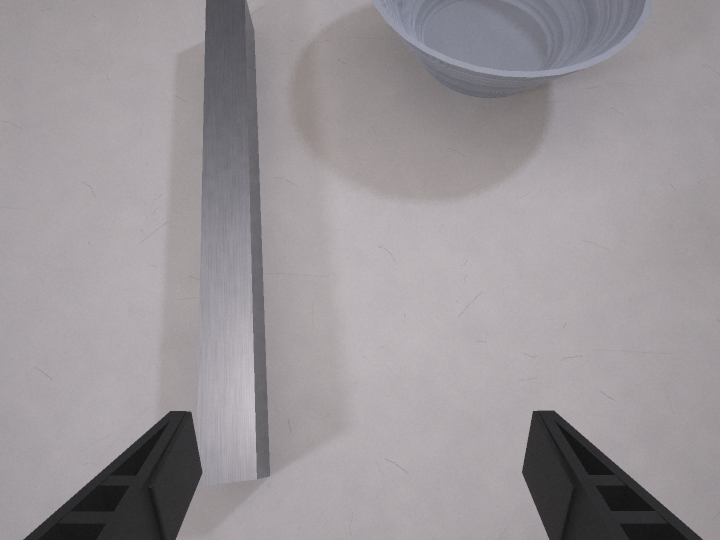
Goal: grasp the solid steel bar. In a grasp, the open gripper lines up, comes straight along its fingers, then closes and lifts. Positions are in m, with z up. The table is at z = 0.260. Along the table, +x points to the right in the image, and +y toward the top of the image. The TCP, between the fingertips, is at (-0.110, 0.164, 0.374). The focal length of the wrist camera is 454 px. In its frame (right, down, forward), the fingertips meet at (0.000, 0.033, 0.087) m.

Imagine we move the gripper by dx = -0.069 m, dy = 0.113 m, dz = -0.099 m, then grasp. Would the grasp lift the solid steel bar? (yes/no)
yes

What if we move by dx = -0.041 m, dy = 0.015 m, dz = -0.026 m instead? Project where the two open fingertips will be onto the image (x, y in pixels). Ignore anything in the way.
(79, 383) and (323, 383)

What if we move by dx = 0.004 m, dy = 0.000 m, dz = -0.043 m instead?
(264, 446) and (490, 446)

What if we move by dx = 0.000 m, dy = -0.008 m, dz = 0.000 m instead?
(191, 490) and (532, 489)

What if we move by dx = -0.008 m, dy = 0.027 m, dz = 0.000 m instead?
(176, 306) and (470, 306)

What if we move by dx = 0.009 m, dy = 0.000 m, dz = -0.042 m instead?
(278, 446) and (506, 446)

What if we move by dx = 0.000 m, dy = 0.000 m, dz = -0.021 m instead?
(228, 444) and (496, 443)
